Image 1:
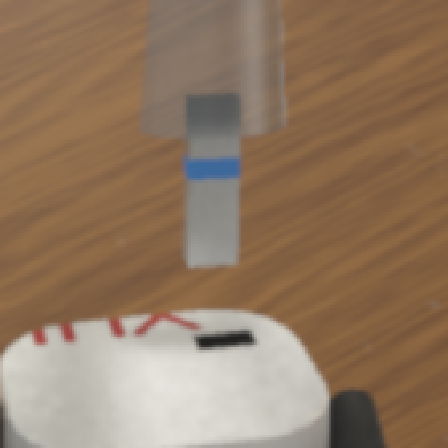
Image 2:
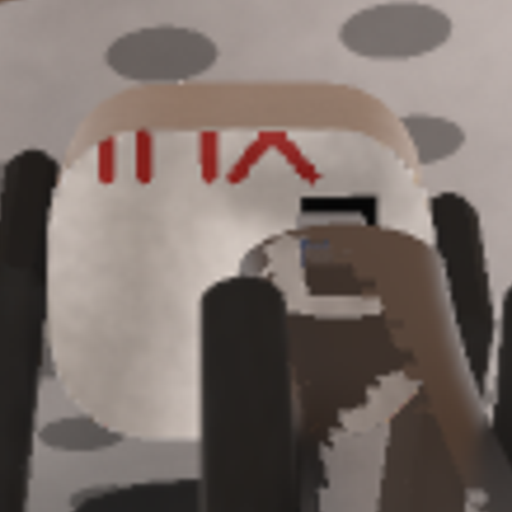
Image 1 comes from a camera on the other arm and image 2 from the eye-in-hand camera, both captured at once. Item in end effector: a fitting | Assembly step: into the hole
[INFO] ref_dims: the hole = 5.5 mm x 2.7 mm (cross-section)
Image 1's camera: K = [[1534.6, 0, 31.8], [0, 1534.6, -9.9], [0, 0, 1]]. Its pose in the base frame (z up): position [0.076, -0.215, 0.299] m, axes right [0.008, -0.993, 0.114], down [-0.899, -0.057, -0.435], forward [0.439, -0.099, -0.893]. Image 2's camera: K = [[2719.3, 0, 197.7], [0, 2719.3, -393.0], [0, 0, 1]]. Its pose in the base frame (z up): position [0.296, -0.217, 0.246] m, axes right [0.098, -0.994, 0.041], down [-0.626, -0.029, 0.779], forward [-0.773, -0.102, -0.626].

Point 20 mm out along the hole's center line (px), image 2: [348, 293]
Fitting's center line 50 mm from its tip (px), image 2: [389, 429]
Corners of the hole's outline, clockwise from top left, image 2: [303, 198], [376, 198], [377, 233], [303, 234]
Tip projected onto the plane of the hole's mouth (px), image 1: [211, 335]
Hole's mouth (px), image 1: [224, 340]

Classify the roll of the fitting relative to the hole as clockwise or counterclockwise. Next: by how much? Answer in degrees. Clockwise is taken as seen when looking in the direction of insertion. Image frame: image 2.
0 deg

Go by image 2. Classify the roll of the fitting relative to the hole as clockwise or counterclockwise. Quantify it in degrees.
0 deg
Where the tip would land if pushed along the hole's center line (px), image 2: [325, 199]
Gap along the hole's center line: 7.7 mm

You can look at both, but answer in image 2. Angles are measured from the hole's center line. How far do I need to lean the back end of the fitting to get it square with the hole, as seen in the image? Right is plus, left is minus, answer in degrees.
-2°

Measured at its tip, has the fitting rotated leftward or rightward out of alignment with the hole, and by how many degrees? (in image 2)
Leftward, 2°
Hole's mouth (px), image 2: [340, 216]
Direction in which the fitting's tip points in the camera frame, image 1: [0.01, 0.98, 0.22]

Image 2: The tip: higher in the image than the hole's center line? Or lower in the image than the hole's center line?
Higher

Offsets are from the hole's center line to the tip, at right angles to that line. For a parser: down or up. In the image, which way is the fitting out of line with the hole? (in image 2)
up

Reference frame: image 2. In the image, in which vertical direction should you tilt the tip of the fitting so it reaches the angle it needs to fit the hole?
Up

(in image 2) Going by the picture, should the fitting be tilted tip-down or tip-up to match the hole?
tip-up

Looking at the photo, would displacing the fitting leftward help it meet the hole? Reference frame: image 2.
No

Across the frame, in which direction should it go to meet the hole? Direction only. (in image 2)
right
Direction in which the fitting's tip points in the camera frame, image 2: [-0.02, 0.01, 1.00]
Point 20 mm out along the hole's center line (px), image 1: [222, 145]
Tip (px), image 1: [210, 262]
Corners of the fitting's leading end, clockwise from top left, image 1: [183, 259], [232, 256], [237, 264], [187, 267]
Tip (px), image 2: [328, 227]
